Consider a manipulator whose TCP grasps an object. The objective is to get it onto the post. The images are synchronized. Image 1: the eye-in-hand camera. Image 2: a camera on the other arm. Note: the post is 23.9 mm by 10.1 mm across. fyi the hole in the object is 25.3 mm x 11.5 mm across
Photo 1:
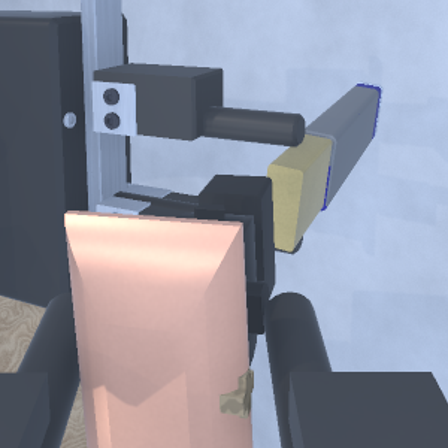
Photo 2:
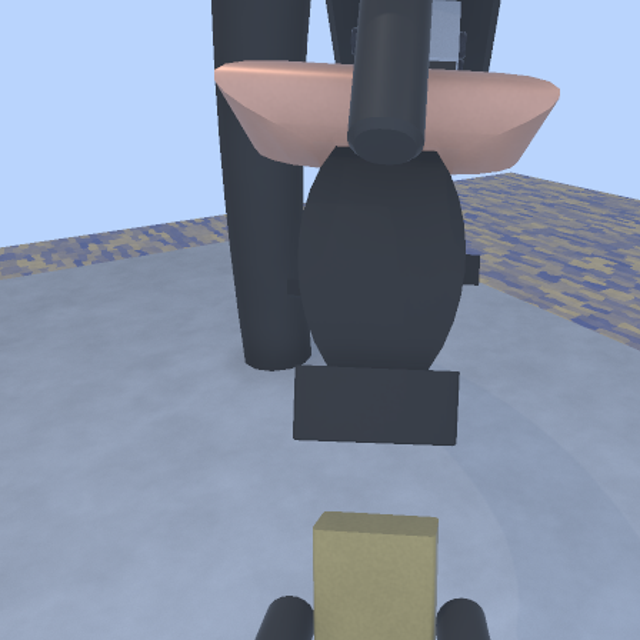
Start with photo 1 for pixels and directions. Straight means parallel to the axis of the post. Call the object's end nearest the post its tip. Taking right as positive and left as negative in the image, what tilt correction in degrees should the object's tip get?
7°

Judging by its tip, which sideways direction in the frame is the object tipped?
Left

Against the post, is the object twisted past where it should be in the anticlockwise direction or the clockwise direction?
anticlockwise

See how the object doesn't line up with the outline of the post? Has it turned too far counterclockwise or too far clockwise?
counterclockwise

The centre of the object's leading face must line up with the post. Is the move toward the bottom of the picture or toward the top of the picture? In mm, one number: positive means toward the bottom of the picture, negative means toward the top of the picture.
0

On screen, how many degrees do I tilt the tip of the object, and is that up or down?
2°, down

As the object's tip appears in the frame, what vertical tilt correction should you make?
Tip tilted down

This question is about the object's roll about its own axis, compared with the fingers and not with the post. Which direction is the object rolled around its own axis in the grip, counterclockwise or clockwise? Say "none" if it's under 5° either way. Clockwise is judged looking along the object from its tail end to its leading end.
none
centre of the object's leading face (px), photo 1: (245, 229)
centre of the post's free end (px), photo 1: (280, 208)
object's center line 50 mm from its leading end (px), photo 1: (177, 347)
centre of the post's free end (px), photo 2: (377, 523)
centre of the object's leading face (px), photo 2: (375, 438)
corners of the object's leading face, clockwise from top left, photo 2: (291, 440), (303, 430), (447, 436), (457, 446)
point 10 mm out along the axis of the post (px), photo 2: (377, 474)
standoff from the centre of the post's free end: 18 mm
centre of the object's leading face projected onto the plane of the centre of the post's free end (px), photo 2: (374, 530)
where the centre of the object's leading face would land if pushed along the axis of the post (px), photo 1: (267, 205)
